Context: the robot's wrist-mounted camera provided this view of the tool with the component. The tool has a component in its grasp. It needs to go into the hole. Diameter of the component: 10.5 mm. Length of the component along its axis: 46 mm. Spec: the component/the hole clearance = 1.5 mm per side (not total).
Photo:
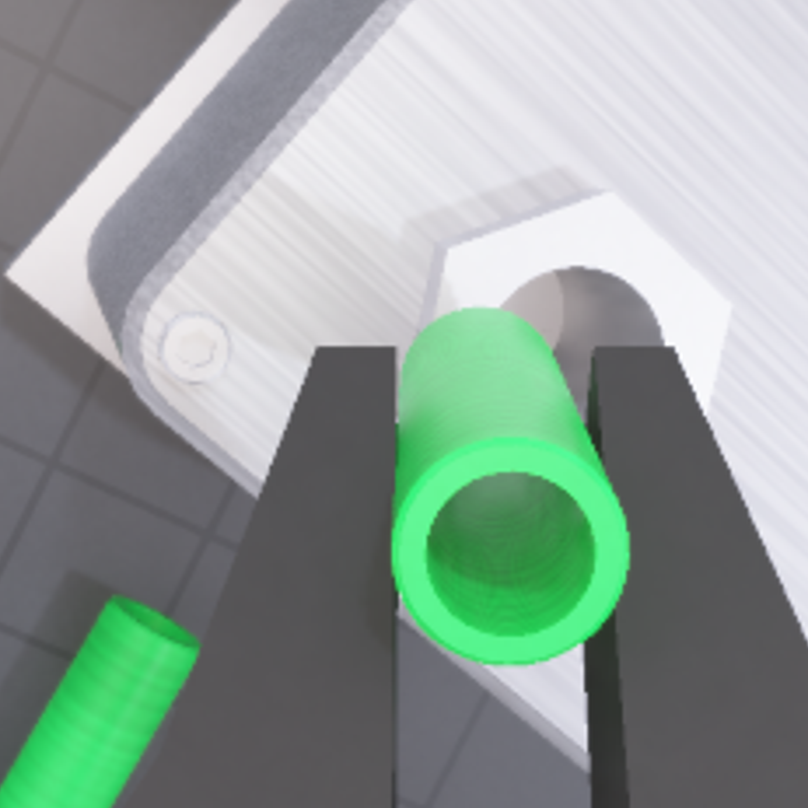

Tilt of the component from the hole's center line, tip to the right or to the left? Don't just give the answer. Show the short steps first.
Tip at [479, 385]
30 mm back along its center line: [496, 478]
If it were straight, that would be at [611, 478]
The difference has a component of 111.5 px to the left
At about 18.59 px/mm, that's 111.5 / 18.59 = 6.0 mm
Its rear end leans asin(6.0 / 30) = 12° that way, so its tip points to the right
Final answer: Right
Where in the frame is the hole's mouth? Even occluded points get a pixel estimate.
[573, 362]
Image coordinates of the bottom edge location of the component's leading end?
[478, 463]
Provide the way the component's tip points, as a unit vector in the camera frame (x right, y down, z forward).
[0.00, -0.20, 0.98]
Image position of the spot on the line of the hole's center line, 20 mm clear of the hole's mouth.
[663, 412]
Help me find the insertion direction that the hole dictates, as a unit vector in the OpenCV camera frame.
[-0.20, -0.20, 0.96]
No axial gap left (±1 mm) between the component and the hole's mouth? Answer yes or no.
No
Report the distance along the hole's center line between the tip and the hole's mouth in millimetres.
7.4 mm
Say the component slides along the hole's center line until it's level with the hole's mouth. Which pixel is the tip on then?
[455, 368]
